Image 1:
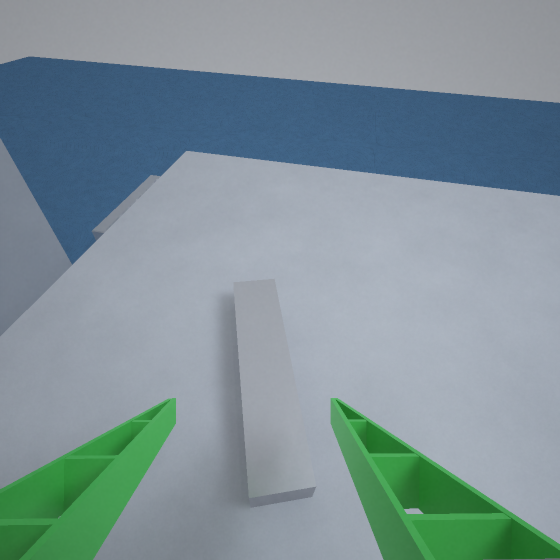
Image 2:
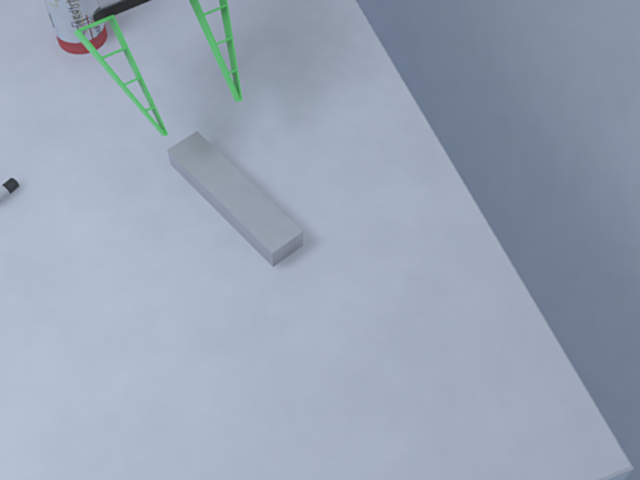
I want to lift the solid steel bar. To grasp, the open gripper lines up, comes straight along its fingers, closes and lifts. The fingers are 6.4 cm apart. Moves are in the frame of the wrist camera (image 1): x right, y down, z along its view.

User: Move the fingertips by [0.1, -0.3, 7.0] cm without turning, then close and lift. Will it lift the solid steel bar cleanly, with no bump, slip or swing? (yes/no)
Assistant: yes

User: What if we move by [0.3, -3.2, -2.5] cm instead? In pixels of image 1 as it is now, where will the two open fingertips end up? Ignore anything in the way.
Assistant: [161, 345] and [351, 346]

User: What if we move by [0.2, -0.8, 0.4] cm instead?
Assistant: [183, 387] and [333, 387]

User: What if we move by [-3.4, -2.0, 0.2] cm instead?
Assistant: [95, 360] and [248, 361]

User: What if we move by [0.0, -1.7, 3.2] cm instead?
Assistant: [196, 352] and [320, 352]

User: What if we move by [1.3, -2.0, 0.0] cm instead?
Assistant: [207, 361] and [361, 361]

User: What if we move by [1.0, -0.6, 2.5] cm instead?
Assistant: [213, 378] and [343, 378]

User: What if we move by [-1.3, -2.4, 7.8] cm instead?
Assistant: [195, 326] and [292, 327]

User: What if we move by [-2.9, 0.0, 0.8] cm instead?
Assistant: [115, 403] and [261, 403]
